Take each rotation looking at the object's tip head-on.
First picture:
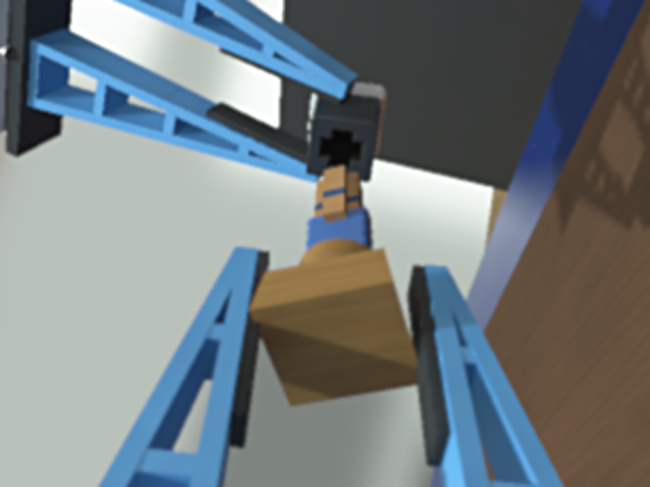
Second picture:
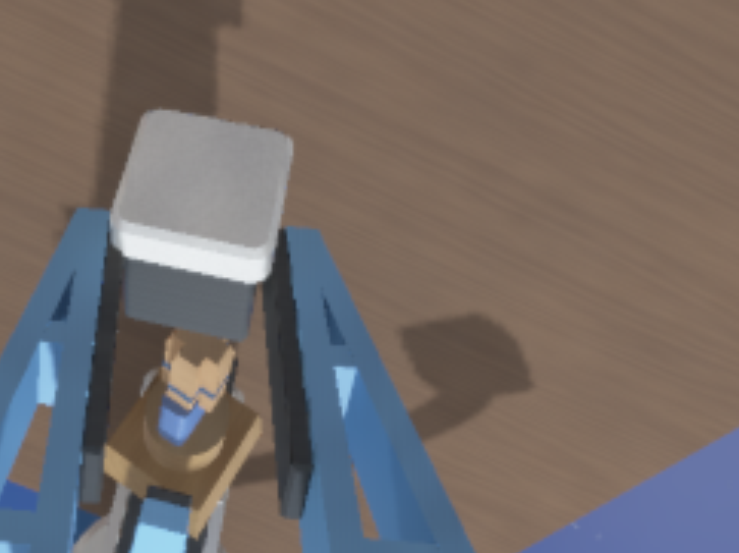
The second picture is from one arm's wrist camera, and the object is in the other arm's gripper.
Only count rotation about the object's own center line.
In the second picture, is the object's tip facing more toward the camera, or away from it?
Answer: toward
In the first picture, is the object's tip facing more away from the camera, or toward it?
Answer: away
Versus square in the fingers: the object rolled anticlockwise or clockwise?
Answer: clockwise
